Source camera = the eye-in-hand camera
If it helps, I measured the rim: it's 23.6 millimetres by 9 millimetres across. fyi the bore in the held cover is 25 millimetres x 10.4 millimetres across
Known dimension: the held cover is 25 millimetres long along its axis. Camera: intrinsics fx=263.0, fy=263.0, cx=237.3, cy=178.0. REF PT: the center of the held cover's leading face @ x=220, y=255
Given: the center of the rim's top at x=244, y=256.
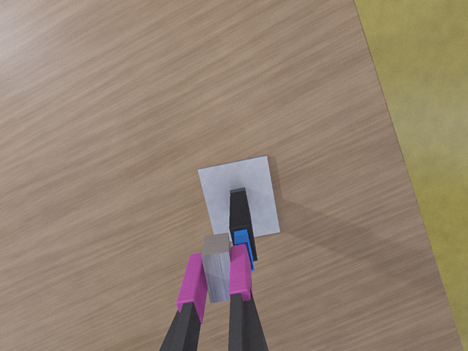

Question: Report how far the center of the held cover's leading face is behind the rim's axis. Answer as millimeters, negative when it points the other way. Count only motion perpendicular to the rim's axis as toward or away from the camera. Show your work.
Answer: Leading end at x=220, y=255, rim at x=244, y=256
Gap along the axis ≈ 2.5 mm
Pushed straight on, it lands at x=220, y=252
Its miss has a component of 4.0 px toward the viewer
Scale that way ≈ 1.35 px/mm
Offset = 4.0 / 1.35 = 3.0 mm
Final answer: -3.0
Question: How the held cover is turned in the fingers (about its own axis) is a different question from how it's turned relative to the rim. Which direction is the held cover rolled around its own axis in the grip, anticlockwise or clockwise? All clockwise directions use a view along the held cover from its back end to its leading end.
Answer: Clockwise
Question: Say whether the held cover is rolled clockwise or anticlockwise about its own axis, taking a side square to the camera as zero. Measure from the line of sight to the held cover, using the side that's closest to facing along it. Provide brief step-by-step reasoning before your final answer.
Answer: Across its leading end, its midline runs from x=208, y=256 to x=231, y=253
Square to the camera, that would run from x=208, y=254 to x=231, y=255
So it's rolled about 11° anticlockwise
Final answer: Anticlockwise
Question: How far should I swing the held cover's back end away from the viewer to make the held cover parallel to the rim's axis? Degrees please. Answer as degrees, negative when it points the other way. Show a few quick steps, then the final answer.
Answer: If it were straight, the held cover would be seen about 32° from end-on
It's seen about 29° from end-on
Its back end leans 32 - 29 = 3° toward the viewer, so its leading end points away from the viewer
Final answer: 3
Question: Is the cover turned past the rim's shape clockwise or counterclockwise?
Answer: clockwise
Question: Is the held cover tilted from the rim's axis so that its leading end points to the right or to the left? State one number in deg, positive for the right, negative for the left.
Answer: -1
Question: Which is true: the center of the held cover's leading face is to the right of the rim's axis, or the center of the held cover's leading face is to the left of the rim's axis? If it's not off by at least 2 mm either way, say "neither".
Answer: Left
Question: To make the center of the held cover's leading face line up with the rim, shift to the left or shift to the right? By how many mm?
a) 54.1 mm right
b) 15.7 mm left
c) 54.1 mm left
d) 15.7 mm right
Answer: d
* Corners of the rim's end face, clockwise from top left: x=234, y=242, x=248, y=239, x=254, y=270, x=241, y=273
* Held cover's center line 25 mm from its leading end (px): x=219, y=277
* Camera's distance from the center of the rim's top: 18.0 cm
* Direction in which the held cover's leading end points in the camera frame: [-0.04, -0.22, 0.98]
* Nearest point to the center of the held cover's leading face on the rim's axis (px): x=244, y=258
